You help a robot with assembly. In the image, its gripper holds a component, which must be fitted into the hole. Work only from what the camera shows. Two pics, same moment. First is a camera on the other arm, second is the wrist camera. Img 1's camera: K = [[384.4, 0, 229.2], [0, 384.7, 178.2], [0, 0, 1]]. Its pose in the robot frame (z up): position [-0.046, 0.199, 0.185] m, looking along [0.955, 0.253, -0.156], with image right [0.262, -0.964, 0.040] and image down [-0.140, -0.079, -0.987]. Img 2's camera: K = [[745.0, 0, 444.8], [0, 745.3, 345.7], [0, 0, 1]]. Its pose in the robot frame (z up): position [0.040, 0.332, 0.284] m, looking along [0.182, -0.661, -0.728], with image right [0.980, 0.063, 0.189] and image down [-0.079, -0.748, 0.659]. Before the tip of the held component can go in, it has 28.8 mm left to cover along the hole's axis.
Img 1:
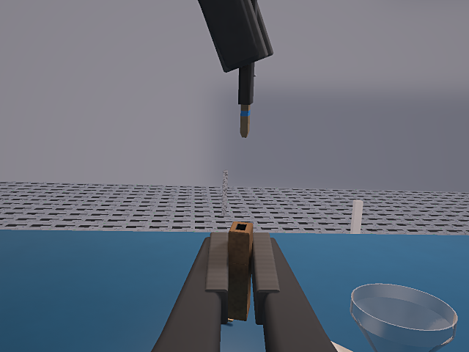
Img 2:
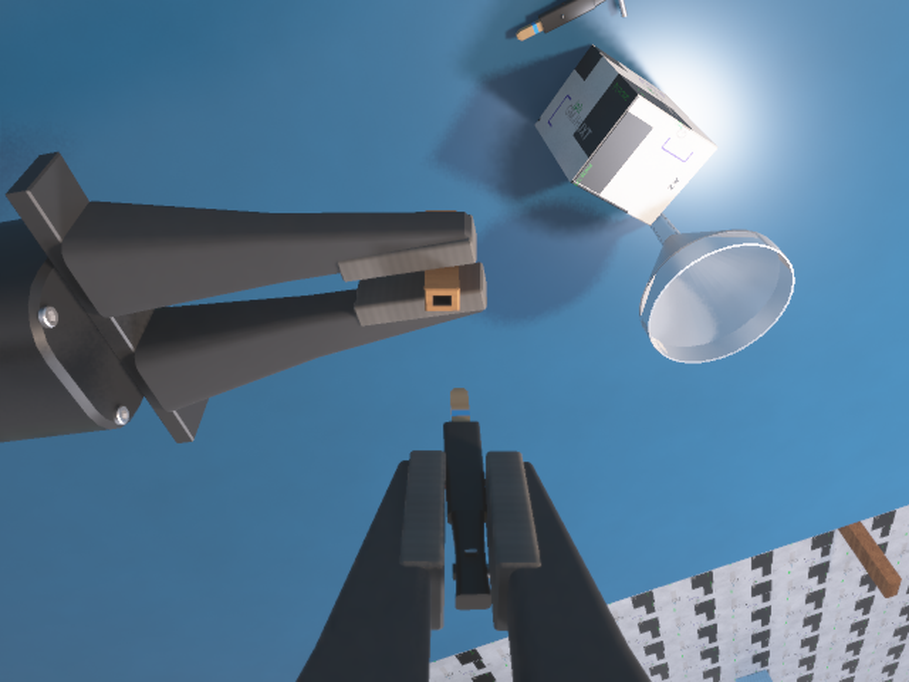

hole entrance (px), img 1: (241, 226)
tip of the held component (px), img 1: (244, 137)
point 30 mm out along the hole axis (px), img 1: (243, 135)
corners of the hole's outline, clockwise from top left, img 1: (237, 223), (246, 224), (244, 230), (235, 229)
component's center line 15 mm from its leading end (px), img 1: (246, 86)
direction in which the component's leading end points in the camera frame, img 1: [-0.02, 0.95, 0.30]
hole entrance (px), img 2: (442, 300)
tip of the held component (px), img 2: (458, 389)
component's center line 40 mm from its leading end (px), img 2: (470, 565)
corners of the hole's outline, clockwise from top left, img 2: (433, 296), (450, 296), (450, 305), (433, 305)
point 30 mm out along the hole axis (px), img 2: (442, 394)
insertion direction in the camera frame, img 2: [-0.01, -0.68, 0.73]
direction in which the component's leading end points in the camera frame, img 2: [-0.04, -0.68, 0.73]
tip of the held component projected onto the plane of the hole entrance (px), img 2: (455, 299)
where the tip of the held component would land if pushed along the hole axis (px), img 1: (242, 222)
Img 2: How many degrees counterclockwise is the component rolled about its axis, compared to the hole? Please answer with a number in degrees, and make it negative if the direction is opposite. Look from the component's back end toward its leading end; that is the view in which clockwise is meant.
-0.8
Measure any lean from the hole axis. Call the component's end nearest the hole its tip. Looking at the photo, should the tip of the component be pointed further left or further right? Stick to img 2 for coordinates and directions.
It should be pointed further right.
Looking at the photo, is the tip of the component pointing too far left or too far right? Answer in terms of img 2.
It's pointing too far left.
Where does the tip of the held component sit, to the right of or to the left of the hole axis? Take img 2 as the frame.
right
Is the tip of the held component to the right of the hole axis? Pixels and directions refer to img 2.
yes
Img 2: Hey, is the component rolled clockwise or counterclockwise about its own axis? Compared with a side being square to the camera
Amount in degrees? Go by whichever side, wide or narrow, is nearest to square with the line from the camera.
Unclear from this view: probably between 28.0 degrees clockwise and 0.0 degrees. I'd look again from closer, or from another side.
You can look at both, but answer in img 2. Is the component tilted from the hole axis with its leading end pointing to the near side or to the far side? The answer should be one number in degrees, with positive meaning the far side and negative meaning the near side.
0.1
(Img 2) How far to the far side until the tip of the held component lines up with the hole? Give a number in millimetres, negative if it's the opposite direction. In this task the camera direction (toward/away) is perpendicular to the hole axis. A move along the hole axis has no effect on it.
0.2
